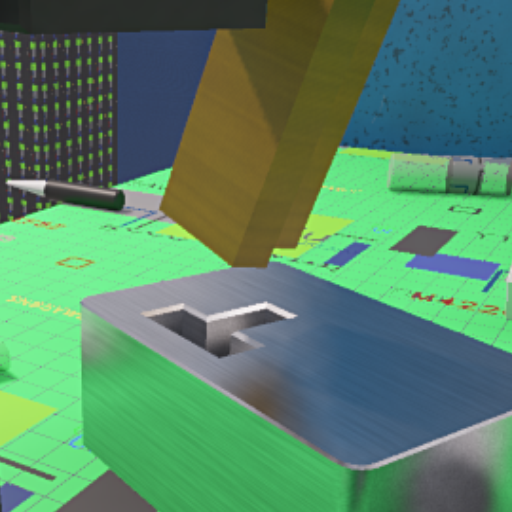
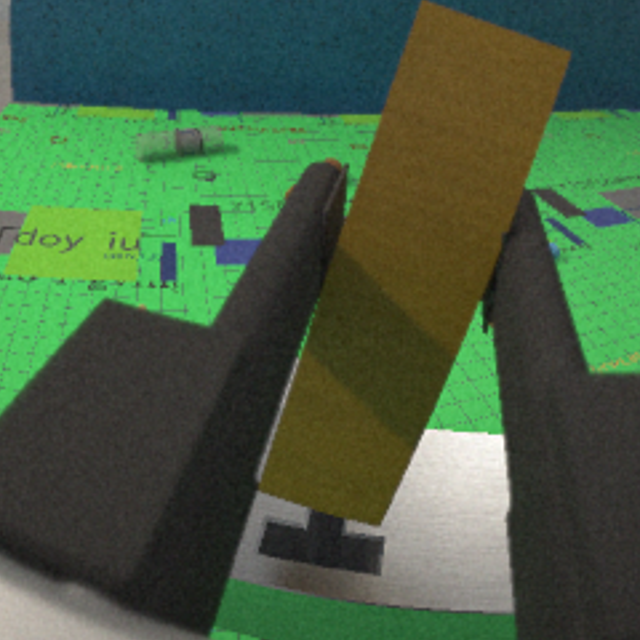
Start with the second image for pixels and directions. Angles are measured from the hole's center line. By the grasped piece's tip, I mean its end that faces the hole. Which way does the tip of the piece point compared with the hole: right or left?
Left

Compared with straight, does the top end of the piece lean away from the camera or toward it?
away

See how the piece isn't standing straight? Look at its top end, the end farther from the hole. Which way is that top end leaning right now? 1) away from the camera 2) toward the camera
1

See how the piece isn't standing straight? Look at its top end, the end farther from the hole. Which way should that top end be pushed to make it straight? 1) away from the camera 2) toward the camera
2

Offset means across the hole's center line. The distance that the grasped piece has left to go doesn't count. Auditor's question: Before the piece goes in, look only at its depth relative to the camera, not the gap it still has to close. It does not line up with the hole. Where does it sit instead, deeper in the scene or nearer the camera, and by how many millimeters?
Deeper in the scene, 2 mm

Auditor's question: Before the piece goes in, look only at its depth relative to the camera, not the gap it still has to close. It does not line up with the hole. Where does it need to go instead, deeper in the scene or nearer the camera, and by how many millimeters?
Nearer the camera, 2 mm

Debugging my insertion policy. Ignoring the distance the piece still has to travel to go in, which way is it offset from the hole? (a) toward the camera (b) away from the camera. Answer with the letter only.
b
